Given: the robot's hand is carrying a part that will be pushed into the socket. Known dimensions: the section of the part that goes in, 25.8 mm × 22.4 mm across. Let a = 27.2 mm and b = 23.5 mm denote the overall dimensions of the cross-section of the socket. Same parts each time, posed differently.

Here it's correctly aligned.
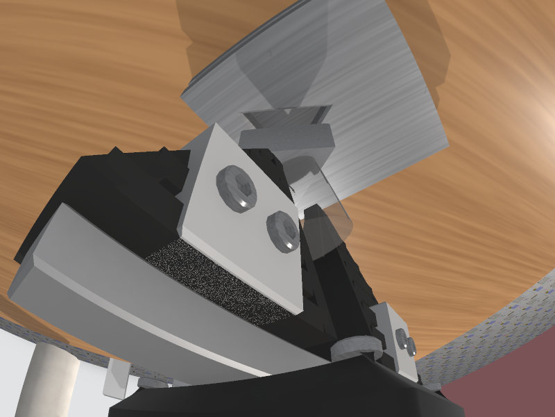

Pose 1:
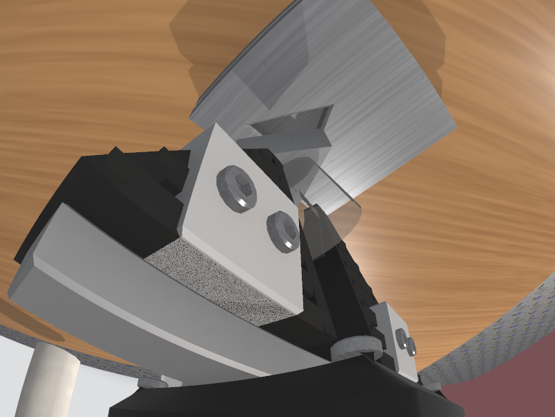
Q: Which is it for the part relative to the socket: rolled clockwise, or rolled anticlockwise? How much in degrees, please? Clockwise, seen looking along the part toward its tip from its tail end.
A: clockwise, 10°
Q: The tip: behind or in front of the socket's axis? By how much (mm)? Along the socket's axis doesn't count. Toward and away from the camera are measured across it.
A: in front, 0.7 mm

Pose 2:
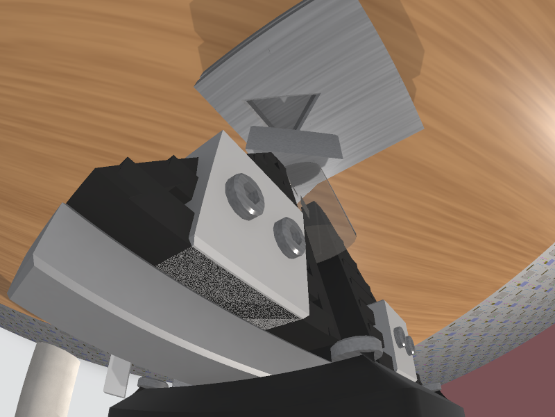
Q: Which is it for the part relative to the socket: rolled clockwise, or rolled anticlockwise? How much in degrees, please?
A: clockwise, 11°
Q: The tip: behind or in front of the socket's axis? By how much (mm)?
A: in front, 3.7 mm
